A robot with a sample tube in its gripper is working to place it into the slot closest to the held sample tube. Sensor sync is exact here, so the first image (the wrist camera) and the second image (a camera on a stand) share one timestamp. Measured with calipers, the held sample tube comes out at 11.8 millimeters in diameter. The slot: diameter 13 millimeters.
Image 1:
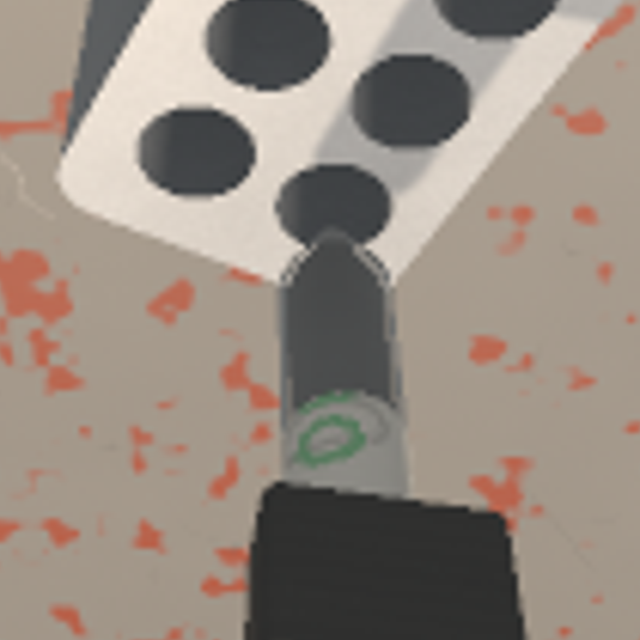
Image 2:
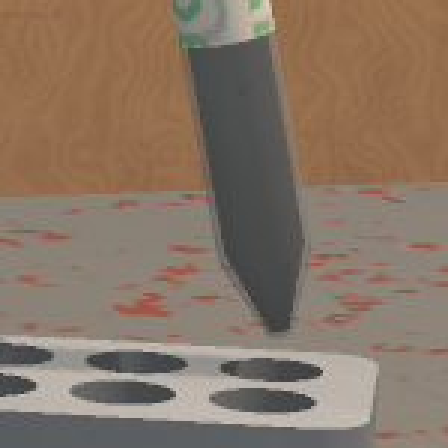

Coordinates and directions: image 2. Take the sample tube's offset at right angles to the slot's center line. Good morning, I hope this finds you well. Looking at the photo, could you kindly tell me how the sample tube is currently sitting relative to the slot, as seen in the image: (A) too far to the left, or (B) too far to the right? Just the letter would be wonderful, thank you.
B
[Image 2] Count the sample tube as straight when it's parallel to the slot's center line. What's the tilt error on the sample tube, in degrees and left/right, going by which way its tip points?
12° right
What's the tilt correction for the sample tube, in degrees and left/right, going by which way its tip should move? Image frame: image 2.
12° left
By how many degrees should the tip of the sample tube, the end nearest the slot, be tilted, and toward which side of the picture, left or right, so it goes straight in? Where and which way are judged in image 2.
12° to the left
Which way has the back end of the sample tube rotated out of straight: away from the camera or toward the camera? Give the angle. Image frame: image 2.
Toward the camera, 4°
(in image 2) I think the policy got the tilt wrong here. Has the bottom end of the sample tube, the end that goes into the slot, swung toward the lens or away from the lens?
away
